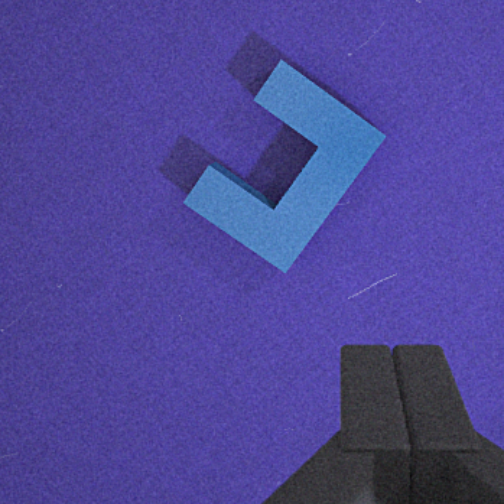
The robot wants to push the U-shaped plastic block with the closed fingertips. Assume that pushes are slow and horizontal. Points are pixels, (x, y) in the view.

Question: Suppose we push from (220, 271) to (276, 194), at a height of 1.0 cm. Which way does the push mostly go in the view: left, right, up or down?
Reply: up

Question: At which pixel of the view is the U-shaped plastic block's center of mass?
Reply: (292, 173)

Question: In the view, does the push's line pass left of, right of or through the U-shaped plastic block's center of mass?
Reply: Through it

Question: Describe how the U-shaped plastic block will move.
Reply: It slides along with almost no turn.
